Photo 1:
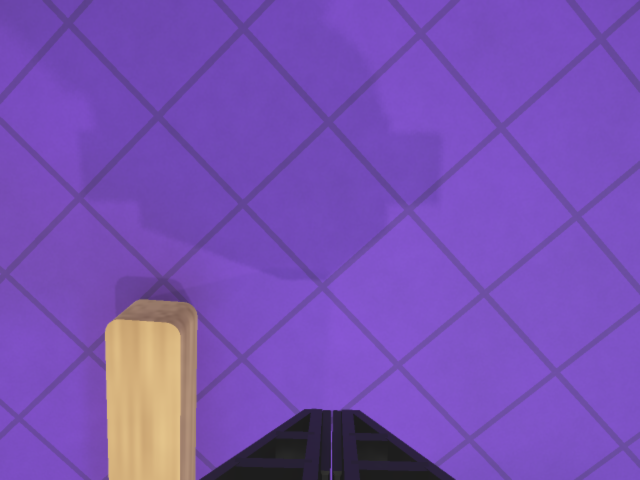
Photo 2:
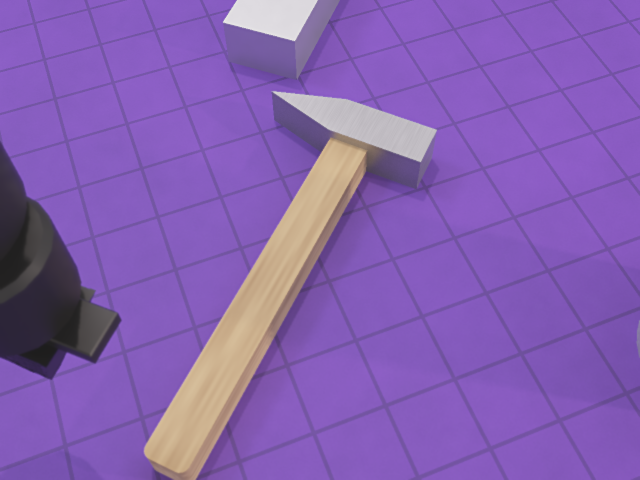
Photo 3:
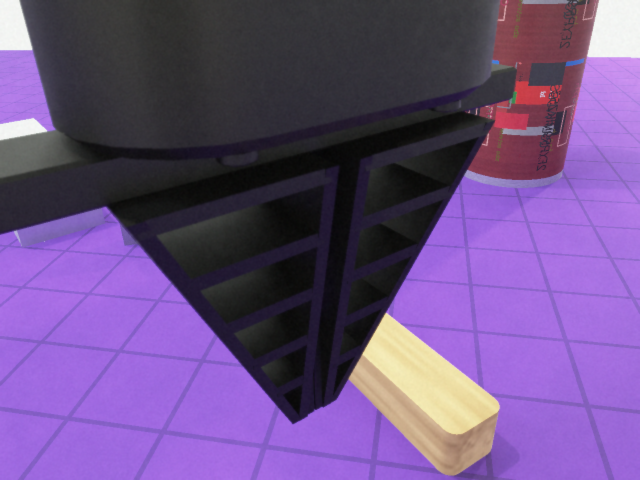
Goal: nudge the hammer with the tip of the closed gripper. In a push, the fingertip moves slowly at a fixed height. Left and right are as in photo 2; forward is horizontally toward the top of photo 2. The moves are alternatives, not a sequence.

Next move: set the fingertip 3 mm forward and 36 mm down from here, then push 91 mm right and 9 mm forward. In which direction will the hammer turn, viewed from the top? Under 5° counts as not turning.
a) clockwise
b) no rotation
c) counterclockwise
c

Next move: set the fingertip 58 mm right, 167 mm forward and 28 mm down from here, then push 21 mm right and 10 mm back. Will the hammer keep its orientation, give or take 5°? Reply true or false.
true

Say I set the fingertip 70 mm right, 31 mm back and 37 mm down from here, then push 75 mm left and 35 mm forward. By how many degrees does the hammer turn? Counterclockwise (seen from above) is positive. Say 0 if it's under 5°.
-24

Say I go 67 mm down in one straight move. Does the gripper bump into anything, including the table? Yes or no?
Yes

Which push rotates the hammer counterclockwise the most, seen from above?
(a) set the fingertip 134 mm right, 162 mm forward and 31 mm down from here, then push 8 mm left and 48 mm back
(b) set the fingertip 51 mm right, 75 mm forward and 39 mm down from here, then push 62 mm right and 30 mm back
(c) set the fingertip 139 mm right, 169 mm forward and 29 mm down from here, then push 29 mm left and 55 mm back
(b)

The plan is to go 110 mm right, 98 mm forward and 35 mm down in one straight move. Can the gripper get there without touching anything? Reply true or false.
false
